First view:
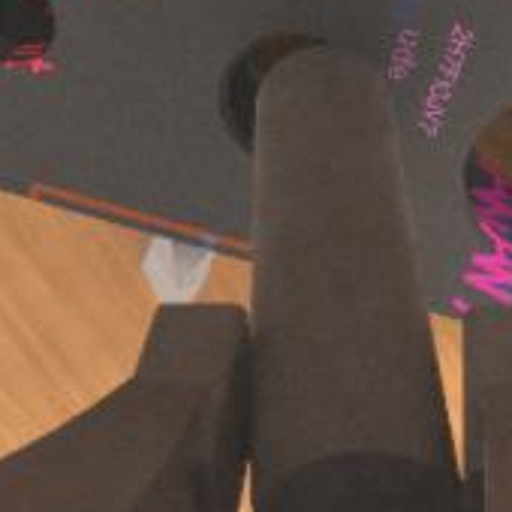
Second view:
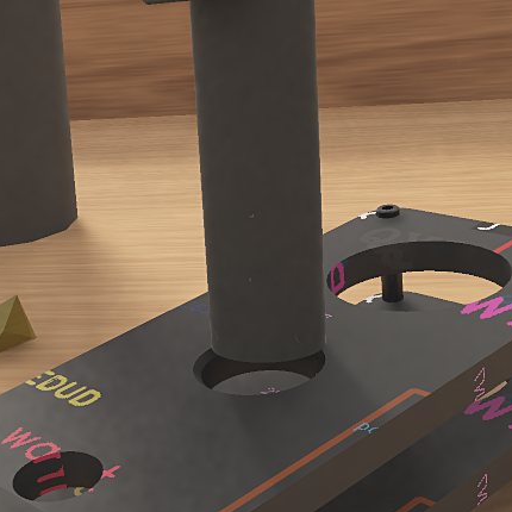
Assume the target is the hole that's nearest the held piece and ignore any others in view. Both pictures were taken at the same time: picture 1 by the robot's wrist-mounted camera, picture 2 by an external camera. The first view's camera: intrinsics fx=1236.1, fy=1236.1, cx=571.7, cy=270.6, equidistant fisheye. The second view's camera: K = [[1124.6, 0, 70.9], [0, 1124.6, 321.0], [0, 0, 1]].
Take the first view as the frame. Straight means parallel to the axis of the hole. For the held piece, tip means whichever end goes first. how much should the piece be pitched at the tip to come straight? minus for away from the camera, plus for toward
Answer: +3°
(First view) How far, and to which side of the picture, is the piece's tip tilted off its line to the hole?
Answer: 8° to the left
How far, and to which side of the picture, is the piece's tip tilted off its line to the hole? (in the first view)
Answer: 8° to the left
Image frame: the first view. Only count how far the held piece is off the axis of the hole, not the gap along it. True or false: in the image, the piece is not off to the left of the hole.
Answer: True
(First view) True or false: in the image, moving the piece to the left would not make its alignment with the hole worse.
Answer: True
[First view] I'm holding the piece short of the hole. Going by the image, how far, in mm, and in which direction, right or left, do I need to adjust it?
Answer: 5 mm, left
